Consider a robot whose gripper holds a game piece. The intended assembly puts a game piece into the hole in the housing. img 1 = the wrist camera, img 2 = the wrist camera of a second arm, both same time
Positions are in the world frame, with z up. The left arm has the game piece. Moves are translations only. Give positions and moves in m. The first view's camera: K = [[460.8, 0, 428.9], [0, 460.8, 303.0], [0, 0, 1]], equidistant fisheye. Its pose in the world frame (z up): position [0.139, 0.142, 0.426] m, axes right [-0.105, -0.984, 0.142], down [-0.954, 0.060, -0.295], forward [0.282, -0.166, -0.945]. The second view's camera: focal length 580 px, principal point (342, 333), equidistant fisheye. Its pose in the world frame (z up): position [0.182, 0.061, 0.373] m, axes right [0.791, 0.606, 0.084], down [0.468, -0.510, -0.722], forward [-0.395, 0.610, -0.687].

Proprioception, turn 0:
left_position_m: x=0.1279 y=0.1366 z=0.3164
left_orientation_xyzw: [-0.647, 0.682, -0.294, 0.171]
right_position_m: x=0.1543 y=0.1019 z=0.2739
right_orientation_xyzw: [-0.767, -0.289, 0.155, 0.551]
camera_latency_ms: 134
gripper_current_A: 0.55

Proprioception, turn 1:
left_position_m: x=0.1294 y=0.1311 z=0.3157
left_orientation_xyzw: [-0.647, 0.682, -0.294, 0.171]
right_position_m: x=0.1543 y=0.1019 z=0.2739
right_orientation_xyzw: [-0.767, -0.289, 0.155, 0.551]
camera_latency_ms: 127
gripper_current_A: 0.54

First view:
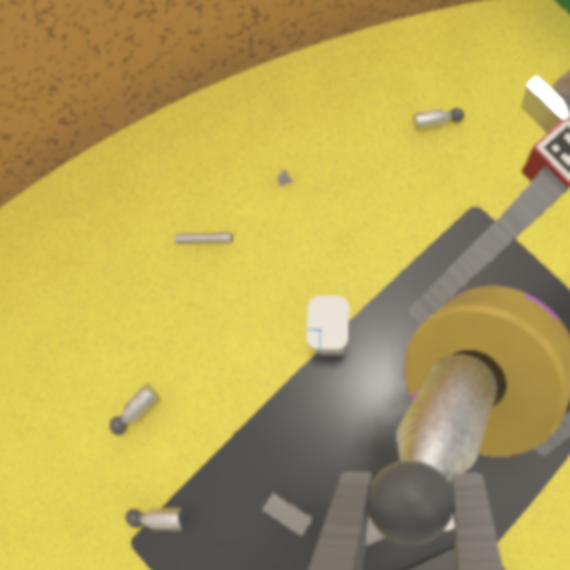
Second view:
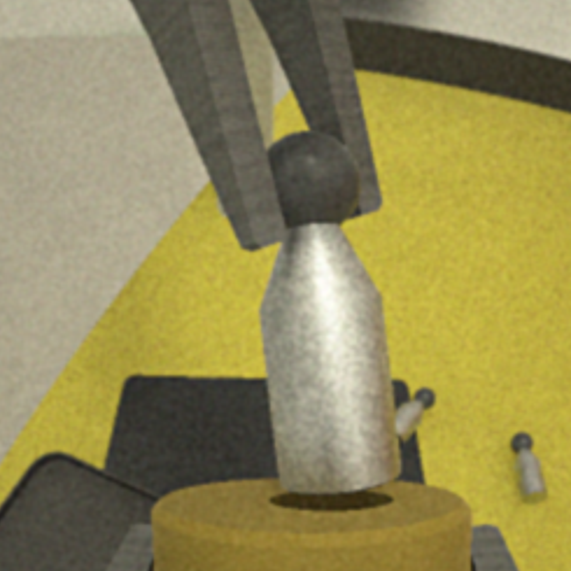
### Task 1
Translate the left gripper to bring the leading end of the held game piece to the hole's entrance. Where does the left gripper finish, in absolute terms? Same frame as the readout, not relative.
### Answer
x=0.1304 y=0.1271 z=0.3147

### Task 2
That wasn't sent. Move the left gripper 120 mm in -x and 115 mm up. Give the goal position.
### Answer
x=0.0094 y=0.1311 z=0.4307
